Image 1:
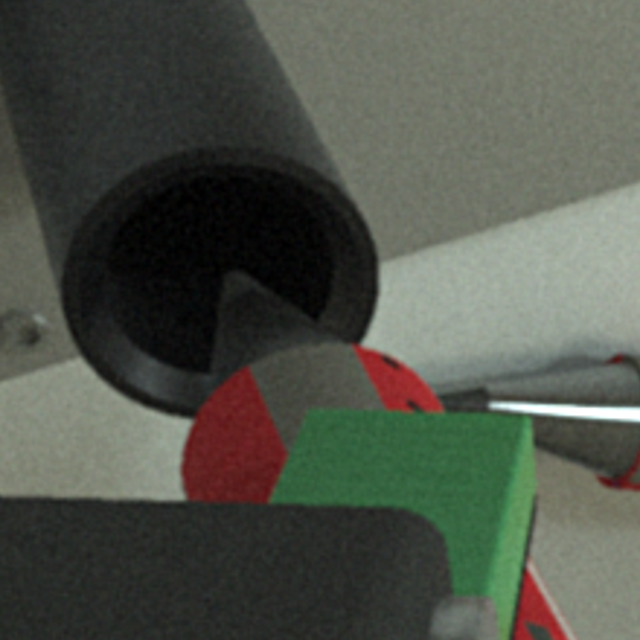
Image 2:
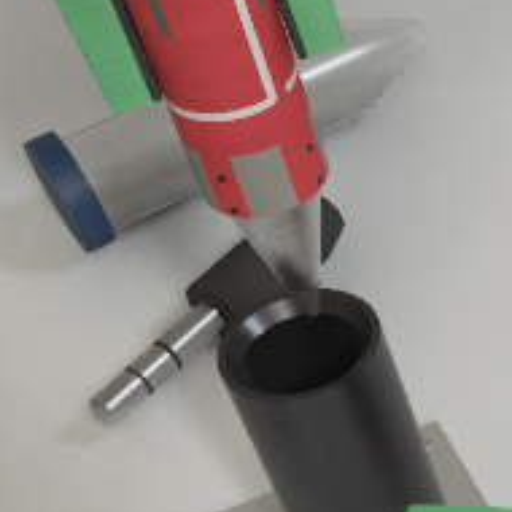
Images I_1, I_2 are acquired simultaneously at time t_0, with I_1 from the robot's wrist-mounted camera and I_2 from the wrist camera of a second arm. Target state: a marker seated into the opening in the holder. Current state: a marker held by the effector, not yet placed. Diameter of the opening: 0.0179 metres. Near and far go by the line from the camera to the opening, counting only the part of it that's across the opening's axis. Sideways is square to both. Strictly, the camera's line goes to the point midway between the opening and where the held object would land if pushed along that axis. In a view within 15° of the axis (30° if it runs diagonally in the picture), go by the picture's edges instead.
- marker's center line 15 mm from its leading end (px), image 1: [282, 383]
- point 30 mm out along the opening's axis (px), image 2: [232, 183]
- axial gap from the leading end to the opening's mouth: 5 mm
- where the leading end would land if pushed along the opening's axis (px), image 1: [222, 249]
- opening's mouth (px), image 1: [227, 291]
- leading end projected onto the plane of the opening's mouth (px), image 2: [323, 337]

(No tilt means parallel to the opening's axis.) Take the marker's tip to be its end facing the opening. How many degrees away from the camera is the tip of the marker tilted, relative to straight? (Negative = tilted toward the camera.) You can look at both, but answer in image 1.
2°
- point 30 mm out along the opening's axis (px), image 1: [317, 515]
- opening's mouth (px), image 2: [298, 343]
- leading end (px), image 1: [235, 282]

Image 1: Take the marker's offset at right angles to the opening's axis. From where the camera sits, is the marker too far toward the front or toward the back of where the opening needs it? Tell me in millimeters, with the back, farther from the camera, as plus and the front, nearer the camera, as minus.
-4 mm

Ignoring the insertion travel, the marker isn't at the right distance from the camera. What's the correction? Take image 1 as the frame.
Move it farther from the camera.
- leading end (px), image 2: [313, 312]
